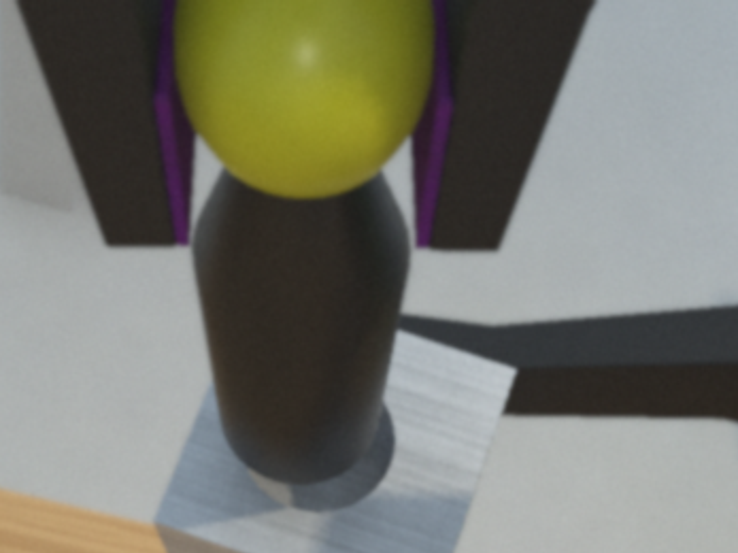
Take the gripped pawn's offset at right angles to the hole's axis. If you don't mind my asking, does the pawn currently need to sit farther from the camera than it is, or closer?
closer
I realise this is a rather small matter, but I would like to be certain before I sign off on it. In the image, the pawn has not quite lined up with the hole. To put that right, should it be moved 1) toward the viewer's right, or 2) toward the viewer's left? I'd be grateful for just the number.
1
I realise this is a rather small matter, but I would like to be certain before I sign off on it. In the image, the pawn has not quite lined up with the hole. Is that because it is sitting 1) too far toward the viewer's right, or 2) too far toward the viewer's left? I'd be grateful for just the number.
2
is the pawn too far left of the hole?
yes
